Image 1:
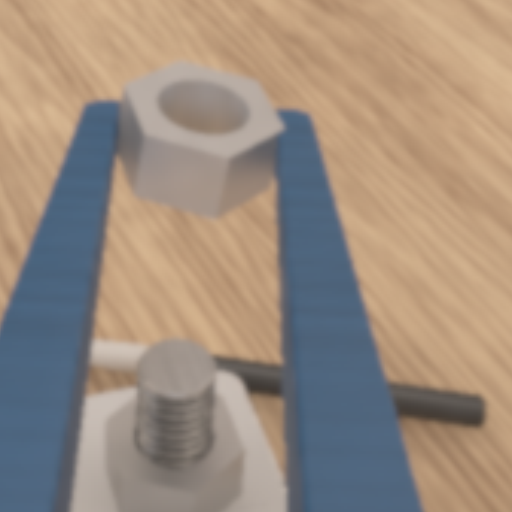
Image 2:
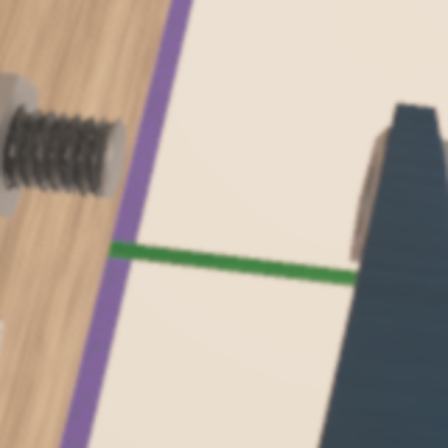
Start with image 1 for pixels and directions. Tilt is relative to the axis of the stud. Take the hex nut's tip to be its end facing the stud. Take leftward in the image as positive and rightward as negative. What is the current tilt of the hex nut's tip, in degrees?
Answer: 7°
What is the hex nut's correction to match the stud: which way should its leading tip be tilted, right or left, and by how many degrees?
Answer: Right, 7 degrees
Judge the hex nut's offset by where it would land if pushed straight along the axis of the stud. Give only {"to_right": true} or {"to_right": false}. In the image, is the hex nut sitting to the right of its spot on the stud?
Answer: {"to_right": true}
